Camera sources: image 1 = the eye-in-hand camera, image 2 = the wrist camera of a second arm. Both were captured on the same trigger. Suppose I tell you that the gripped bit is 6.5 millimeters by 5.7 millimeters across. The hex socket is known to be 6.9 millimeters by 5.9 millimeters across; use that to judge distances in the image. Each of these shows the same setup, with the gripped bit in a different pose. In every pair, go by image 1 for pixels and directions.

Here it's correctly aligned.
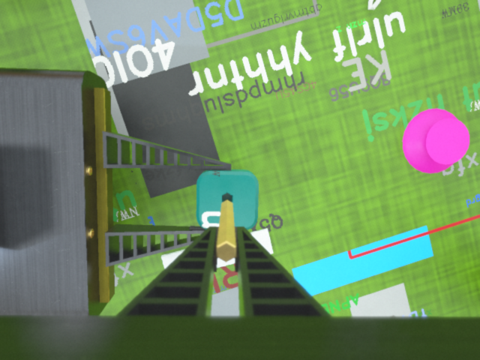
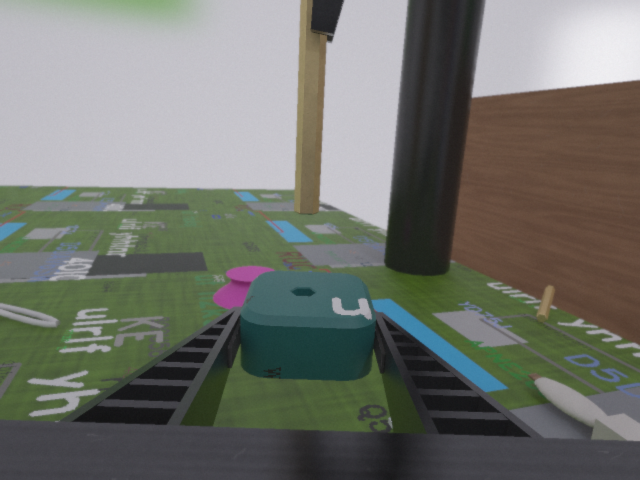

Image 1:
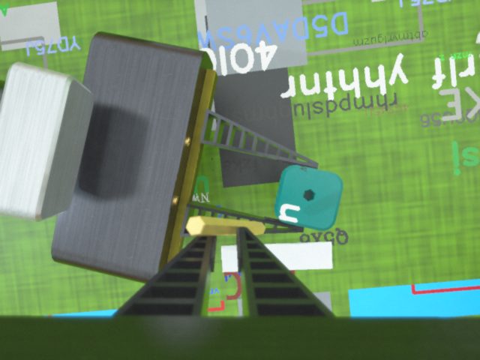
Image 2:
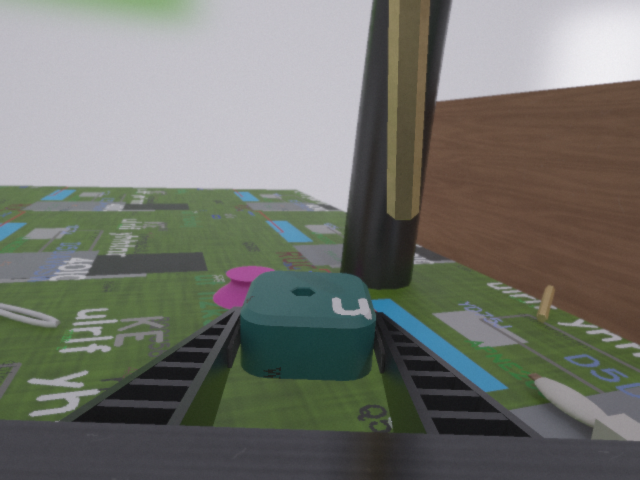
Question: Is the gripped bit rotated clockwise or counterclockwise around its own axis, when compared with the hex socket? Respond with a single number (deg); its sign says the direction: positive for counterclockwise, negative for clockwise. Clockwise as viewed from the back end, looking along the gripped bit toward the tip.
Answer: -8.3
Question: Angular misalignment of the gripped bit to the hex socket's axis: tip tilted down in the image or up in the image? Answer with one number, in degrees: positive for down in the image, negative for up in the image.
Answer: 9.7
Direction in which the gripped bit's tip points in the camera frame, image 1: [0.33, 0.15, 0.93]

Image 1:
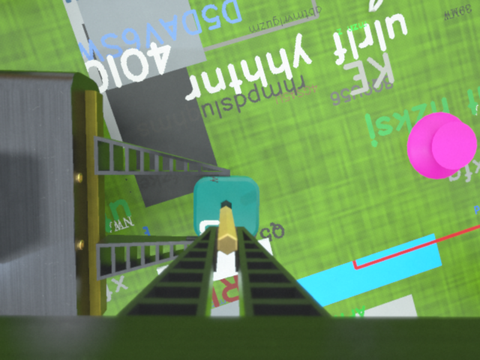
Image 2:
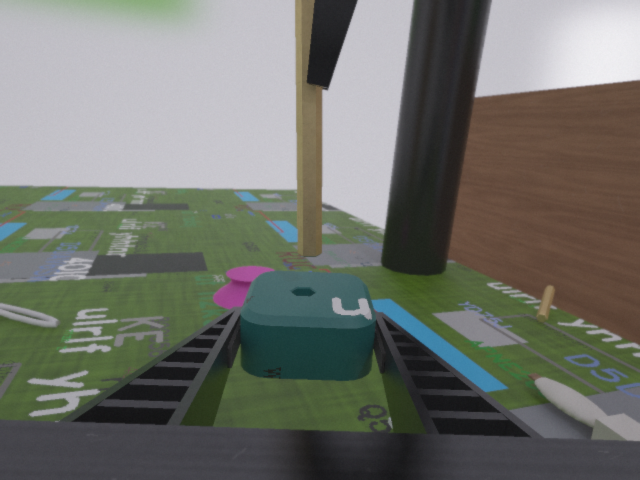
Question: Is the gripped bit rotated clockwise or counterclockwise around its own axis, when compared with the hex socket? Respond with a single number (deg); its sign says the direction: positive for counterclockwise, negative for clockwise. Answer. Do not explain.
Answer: -0.4
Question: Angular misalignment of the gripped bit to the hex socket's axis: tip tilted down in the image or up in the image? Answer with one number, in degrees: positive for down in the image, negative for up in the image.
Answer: 2.4
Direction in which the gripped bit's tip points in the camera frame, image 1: [-0.05, -0.04, 1.00]

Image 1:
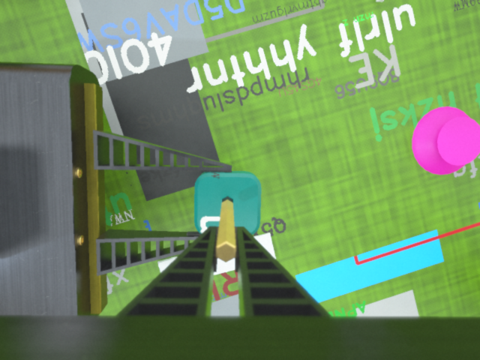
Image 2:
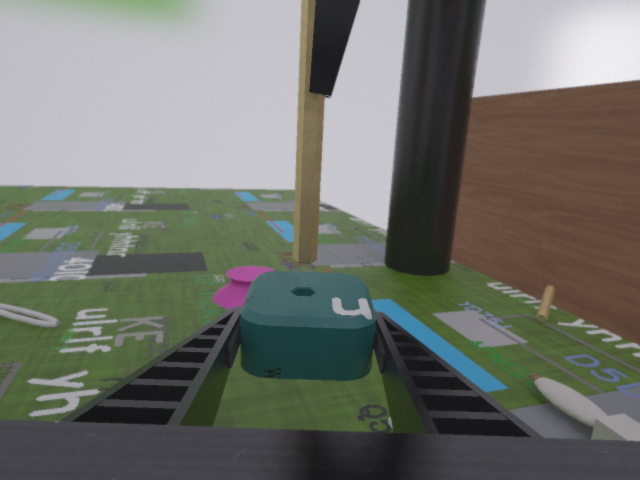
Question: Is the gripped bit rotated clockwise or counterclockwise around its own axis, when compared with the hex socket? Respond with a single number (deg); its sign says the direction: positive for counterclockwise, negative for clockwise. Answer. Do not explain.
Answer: 0.0
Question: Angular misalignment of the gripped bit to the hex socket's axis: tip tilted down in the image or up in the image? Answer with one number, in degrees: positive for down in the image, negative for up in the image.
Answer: -0.2
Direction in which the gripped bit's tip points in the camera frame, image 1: [-0.03, -0.12, 0.99]

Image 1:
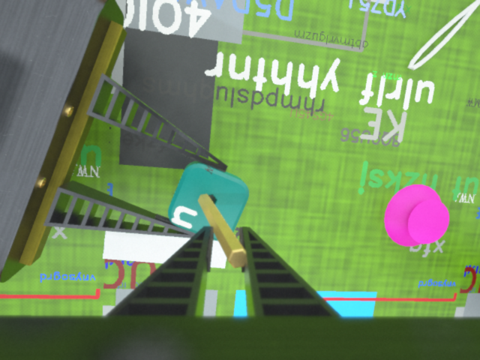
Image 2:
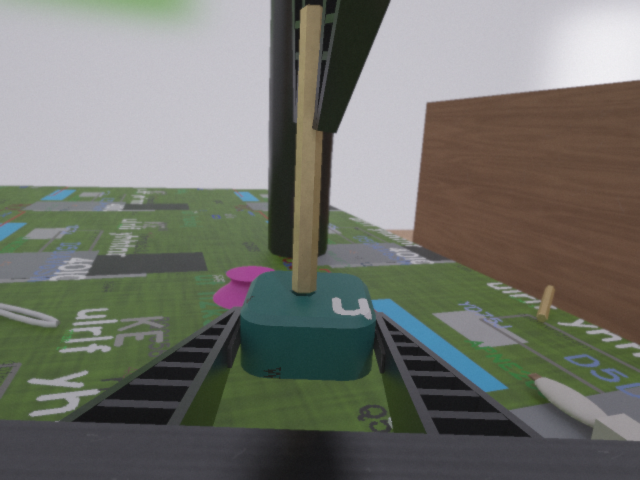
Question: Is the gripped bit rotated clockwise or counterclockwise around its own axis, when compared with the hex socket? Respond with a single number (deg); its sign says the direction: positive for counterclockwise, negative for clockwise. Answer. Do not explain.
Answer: -1.0
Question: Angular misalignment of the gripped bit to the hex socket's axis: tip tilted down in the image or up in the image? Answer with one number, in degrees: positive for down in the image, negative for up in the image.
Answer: -2.8
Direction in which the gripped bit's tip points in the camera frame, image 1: [-0.25, -0.19, 0.95]
